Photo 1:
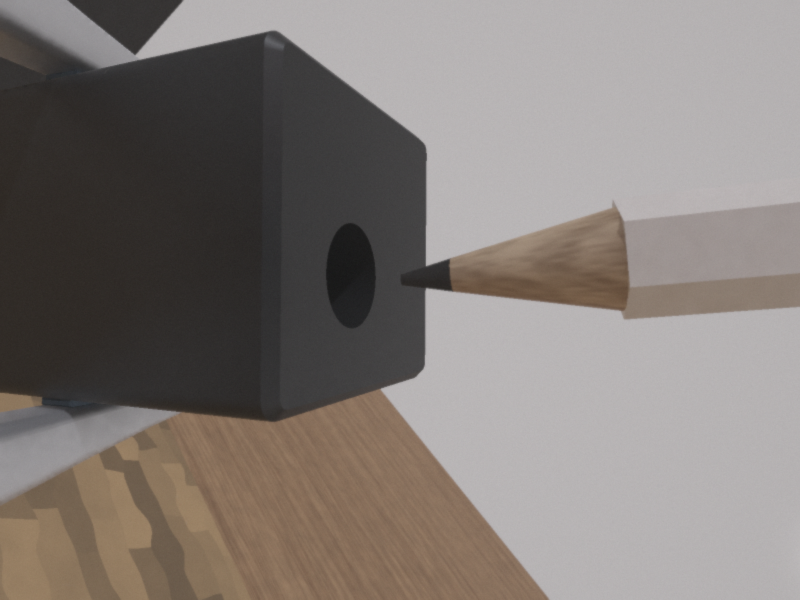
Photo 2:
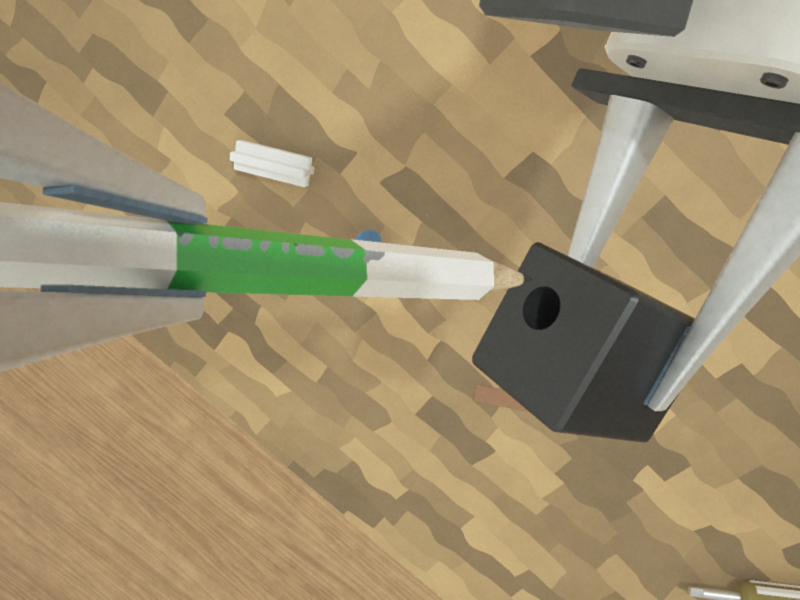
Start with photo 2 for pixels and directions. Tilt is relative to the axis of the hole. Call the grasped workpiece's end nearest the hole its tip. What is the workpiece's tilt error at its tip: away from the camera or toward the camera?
The tip is off by 4° away from the camera.
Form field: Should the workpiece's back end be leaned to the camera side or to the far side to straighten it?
The back end should be leaned 4° to the far side.
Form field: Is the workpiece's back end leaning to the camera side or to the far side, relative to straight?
The back end leans 4° to the camera side.
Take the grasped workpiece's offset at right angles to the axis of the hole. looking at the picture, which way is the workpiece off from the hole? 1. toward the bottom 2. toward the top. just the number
2
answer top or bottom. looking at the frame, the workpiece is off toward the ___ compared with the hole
top
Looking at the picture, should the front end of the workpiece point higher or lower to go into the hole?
lower
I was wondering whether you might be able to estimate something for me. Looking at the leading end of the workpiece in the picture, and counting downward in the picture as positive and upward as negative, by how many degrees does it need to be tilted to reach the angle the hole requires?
+11°
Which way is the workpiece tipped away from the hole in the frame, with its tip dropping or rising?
rising
